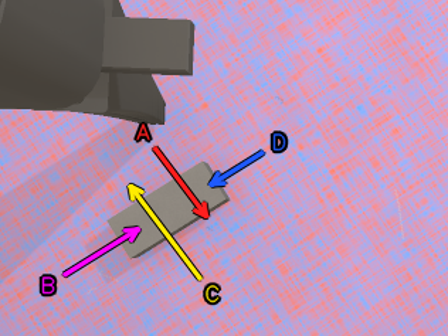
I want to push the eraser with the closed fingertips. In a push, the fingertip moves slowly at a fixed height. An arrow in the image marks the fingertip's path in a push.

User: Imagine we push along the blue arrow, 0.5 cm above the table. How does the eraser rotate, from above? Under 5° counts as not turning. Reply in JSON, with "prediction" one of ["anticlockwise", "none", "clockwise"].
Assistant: {"prediction": "none"}
